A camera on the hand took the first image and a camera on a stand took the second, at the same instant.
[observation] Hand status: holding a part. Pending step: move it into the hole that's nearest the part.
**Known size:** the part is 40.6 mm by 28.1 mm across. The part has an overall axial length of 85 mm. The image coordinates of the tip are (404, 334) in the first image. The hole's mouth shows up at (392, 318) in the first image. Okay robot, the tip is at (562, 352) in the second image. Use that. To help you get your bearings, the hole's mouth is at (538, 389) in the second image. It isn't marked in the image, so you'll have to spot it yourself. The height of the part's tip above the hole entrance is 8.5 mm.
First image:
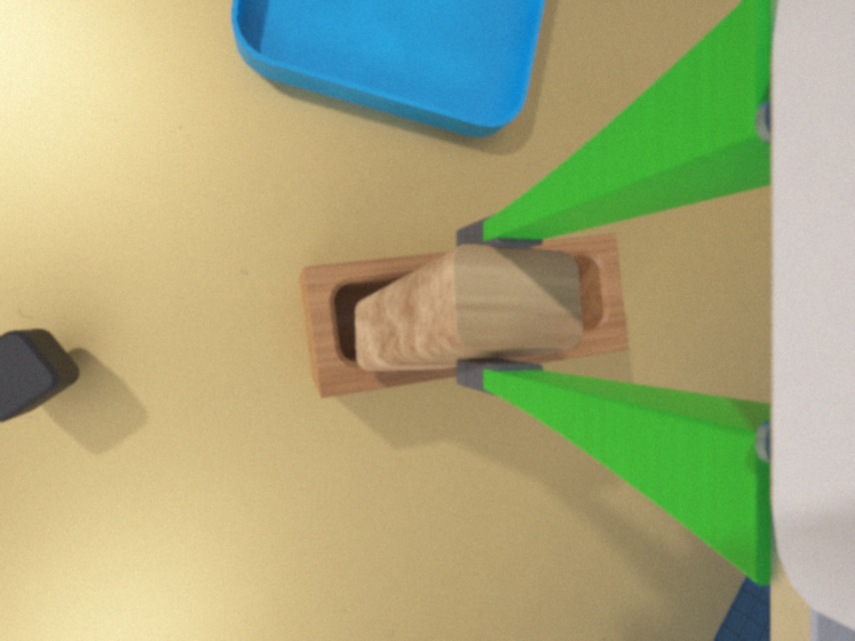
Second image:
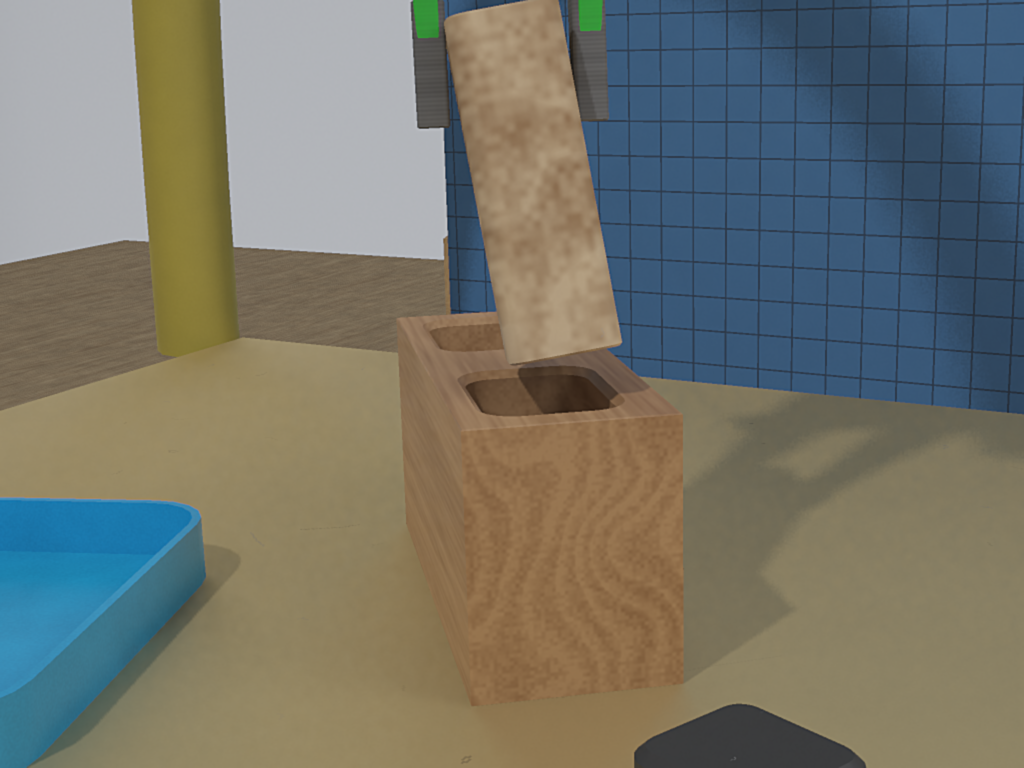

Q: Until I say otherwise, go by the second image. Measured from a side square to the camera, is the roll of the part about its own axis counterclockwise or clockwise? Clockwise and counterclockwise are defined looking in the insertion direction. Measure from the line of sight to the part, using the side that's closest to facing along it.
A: counterclockwise

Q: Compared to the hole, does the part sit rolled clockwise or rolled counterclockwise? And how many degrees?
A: clockwise, 7°

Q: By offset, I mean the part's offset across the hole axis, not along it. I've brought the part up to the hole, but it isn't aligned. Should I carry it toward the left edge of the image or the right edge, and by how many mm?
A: The left edge, 6 mm

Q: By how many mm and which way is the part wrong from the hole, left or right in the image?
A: 6 mm right

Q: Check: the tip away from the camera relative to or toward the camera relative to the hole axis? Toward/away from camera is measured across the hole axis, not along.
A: away

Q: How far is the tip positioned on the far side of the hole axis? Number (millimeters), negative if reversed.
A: 4

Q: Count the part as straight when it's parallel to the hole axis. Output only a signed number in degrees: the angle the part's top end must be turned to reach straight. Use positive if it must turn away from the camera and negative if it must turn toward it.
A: -10

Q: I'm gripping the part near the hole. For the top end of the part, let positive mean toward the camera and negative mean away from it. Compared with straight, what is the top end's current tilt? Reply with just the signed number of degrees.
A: -10

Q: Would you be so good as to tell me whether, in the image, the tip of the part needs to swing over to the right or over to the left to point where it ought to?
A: It needs to swing 9° over to the left.
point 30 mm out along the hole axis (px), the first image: (407, 318)
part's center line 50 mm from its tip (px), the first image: (461, 316)
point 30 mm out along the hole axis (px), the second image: (535, 272)
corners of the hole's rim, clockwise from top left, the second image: (460, 374), (581, 365), (623, 406), (489, 416)
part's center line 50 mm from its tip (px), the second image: (525, 158)
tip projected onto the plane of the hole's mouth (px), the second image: (562, 385)
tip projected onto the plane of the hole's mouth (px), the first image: (400, 333)
